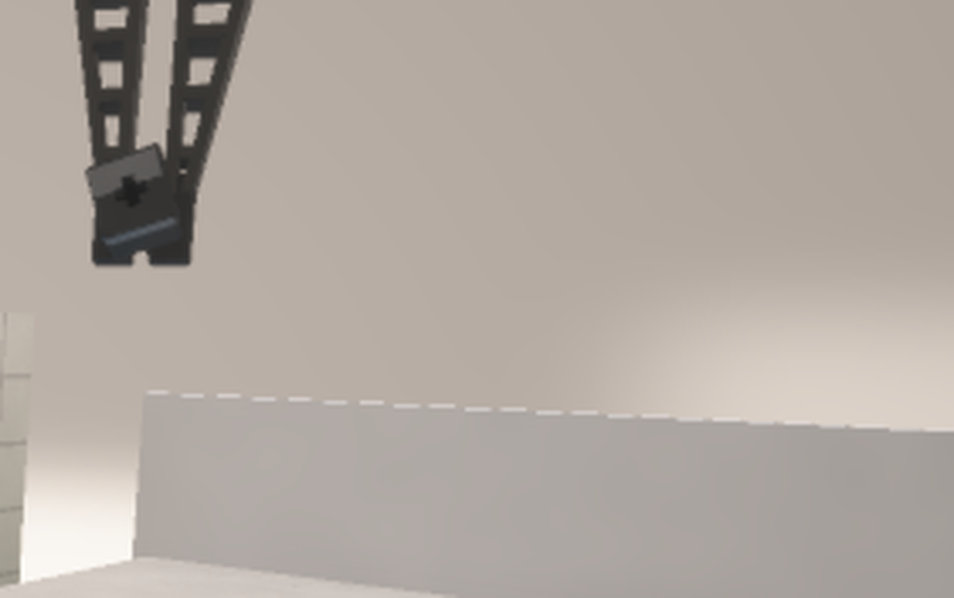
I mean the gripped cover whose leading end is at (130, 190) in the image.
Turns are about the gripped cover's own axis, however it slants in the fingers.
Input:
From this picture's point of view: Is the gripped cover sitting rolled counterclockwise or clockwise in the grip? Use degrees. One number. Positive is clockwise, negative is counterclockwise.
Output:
-19
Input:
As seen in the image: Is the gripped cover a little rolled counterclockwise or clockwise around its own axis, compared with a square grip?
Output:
counterclockwise
